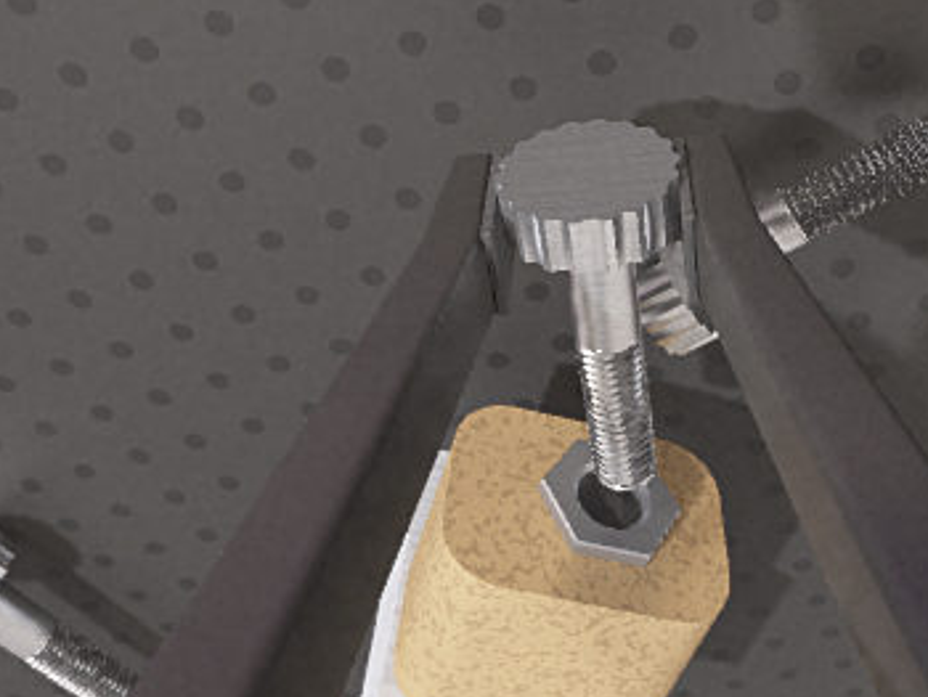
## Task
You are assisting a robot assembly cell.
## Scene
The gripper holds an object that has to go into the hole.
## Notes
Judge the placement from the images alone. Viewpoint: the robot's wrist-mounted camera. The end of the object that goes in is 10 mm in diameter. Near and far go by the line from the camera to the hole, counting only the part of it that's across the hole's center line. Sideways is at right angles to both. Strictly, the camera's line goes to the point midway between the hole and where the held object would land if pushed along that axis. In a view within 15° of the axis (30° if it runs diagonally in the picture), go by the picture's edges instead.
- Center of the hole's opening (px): [612, 494]
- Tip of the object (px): [625, 466]
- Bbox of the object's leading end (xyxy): [595, 443, 656, 491]
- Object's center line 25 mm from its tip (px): [610, 350]
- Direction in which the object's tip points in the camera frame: [0.11, 0.84, 0.52]
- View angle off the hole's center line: 42.6°
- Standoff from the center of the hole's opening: 6.6 mm
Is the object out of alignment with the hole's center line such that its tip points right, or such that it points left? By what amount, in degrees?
21.7° right
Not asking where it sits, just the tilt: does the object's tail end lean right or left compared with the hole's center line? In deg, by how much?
21.7° left
